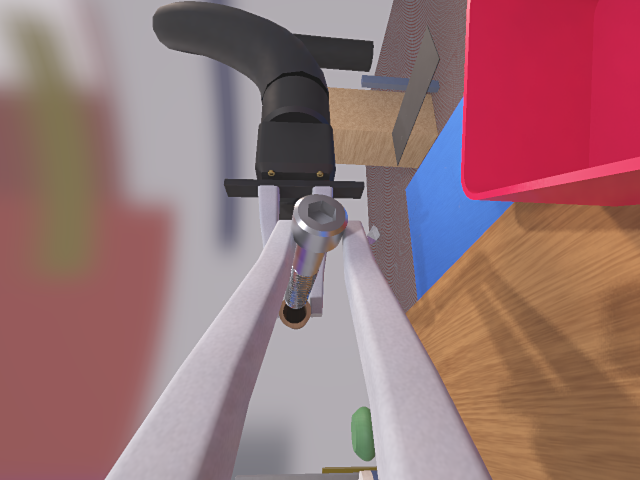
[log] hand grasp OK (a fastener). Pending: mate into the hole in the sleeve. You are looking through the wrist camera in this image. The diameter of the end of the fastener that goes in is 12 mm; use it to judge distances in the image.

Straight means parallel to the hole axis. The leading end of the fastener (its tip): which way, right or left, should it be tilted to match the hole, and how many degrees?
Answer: Right, 7°

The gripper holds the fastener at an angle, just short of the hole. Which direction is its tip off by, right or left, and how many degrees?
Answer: Left, 7 degrees

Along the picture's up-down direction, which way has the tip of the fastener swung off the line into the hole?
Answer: Downward

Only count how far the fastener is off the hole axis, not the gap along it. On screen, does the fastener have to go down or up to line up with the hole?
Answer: Down
